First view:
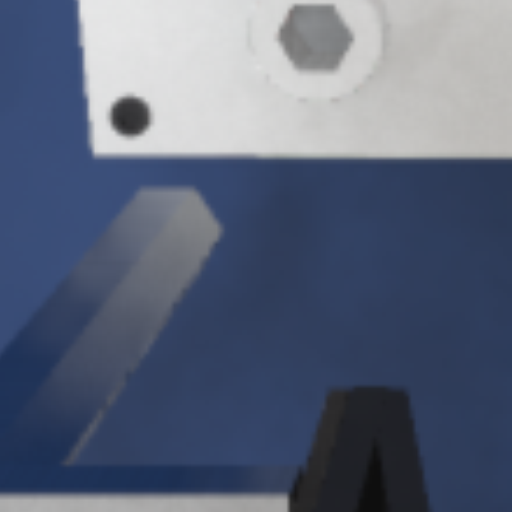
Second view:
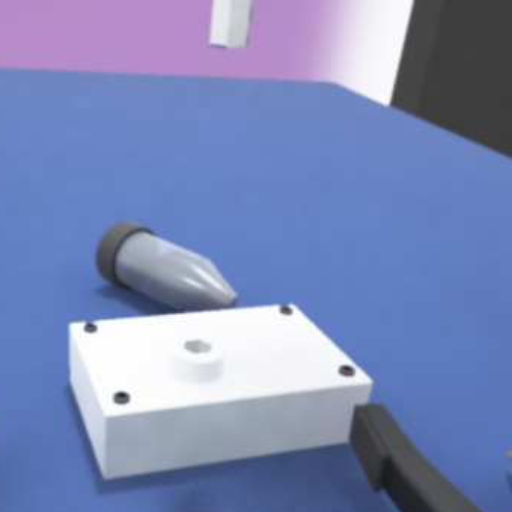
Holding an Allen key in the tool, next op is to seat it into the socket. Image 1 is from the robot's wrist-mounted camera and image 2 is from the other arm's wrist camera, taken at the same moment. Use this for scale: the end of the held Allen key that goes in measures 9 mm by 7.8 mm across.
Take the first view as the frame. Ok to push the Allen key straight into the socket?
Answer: Yes. It's lined up and straight, so push it straight in.
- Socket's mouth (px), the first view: x=314, y=37
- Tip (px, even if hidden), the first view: x=172, y=228
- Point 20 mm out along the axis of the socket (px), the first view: x=285, y=77
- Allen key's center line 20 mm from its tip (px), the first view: x=115, y=304
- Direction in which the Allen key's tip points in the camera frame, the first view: [0.00, -0.34, 0.94]
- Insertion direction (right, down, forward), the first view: [0.00, -0.35, 0.94]
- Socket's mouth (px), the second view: x=197, y=346
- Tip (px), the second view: x=228, y=46
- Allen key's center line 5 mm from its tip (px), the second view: x=231, y=21
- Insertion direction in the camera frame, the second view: [-0.05, 0.85, 0.52]
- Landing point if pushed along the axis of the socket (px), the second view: x=197, y=346
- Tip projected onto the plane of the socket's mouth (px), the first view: x=314, y=36
